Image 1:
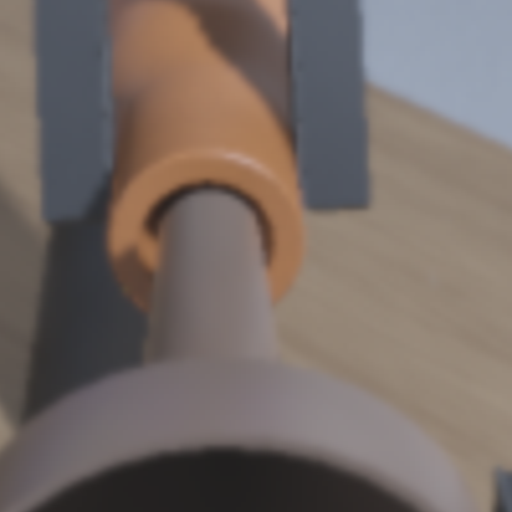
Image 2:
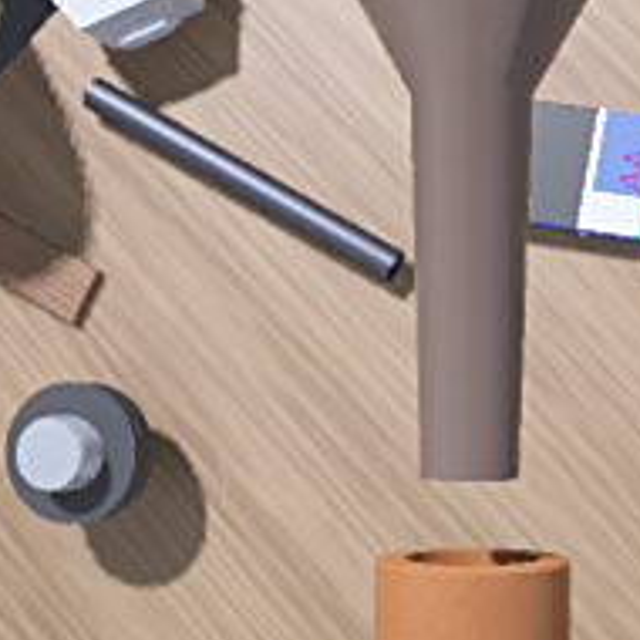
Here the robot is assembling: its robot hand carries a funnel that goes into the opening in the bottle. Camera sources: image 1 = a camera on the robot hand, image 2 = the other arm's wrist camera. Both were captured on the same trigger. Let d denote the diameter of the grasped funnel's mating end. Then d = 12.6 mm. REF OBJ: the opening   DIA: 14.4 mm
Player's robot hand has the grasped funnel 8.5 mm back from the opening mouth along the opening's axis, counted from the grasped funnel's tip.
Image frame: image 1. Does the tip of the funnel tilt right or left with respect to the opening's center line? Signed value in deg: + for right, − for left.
0.0
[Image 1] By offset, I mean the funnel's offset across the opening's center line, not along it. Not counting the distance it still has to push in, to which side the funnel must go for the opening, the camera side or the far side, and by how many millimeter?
To the far side, 4 mm.
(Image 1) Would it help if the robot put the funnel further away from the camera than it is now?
Yes
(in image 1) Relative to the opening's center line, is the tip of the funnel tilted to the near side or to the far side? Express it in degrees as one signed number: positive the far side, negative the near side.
0.0
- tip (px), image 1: [209, 238]
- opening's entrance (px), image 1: [206, 243]
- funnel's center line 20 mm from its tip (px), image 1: [211, 329]
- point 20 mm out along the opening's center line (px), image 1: [208, 330]
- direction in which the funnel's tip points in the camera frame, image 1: [-0.01, -0.29, 0.96]
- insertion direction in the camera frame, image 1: [-0.01, -0.29, 0.96]
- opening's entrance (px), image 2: [472, 557]
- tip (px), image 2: [469, 478]
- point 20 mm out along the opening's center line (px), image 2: [473, 366]
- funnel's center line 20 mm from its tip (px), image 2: [470, 282]
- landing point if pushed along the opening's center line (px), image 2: [469, 562]
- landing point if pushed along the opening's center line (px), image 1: [208, 205]
